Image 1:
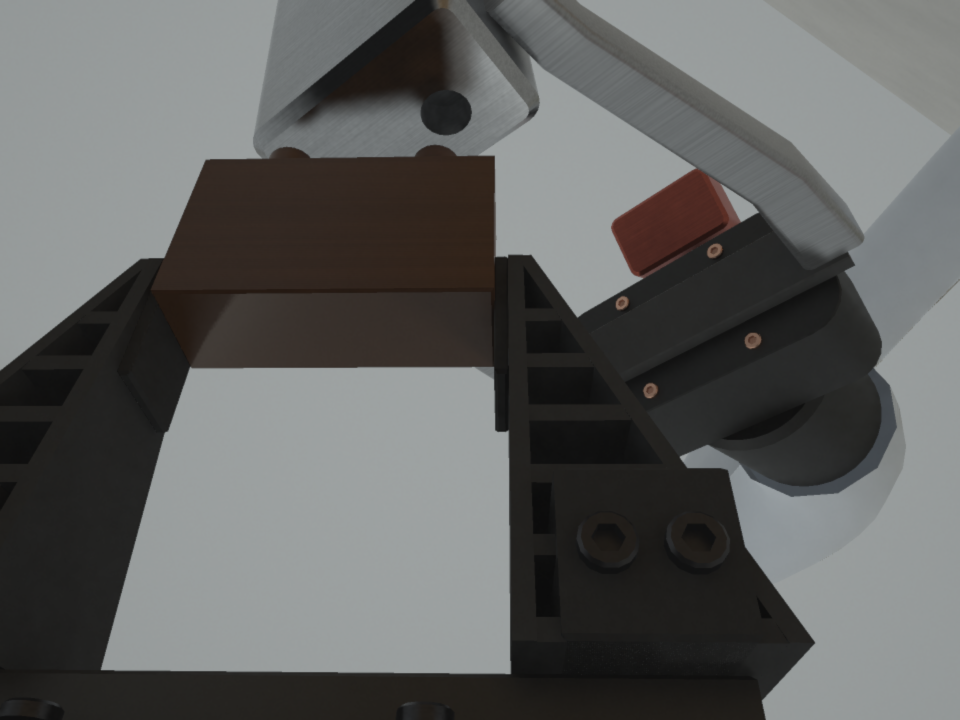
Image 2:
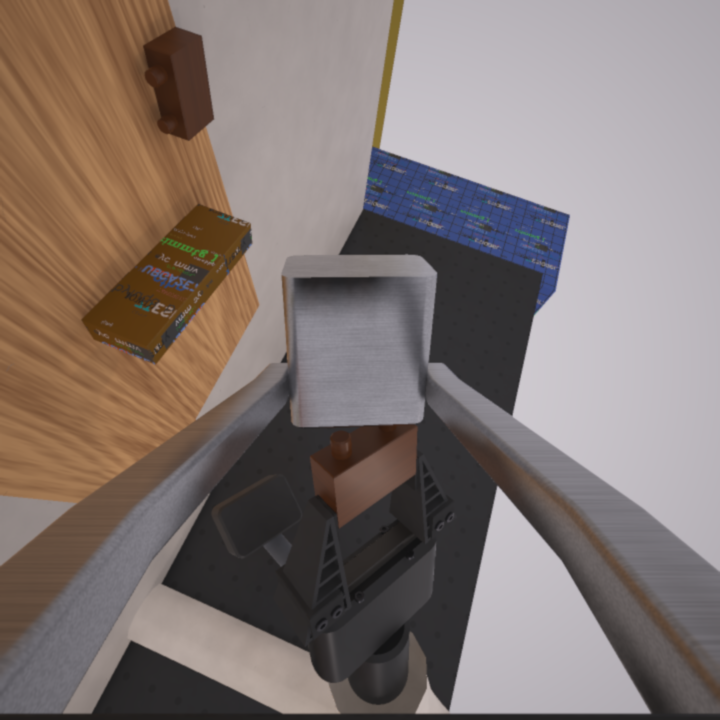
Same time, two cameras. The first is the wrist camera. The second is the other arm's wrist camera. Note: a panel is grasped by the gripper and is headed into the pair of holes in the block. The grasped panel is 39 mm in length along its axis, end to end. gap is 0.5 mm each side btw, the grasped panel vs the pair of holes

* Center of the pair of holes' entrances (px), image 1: (393, 151)
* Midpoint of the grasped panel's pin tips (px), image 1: (364, 163)
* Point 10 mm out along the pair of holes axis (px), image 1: (394, 185)
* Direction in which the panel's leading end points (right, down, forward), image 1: [0.02, -0.77, 0.63]
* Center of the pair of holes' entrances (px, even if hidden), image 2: (364, 411)
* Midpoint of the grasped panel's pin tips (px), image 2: (364, 422)
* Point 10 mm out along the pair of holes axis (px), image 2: (363, 433)
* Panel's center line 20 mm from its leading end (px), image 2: (366, 458)
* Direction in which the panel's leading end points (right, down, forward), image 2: [-0.05, -0.86, -0.52]
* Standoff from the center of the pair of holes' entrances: 9.5 mm
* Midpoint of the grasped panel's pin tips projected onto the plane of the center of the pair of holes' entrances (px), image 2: (365, 402)
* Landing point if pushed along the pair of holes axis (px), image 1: (365, 130)

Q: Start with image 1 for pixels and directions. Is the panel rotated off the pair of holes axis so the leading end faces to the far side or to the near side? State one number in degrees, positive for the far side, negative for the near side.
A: 1

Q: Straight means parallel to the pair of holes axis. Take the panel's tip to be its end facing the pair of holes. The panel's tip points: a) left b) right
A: b

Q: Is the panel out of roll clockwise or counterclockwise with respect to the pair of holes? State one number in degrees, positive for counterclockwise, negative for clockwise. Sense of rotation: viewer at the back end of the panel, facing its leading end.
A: -35

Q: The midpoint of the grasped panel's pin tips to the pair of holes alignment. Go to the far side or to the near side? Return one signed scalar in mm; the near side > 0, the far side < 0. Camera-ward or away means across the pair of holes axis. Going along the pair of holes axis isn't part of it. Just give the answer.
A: -4.1

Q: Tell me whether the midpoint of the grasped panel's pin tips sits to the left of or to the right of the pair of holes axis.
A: Left

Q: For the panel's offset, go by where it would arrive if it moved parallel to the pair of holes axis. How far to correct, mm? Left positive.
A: -5.1 mm

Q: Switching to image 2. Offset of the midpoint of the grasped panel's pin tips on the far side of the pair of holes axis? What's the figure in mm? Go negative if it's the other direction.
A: 6.5
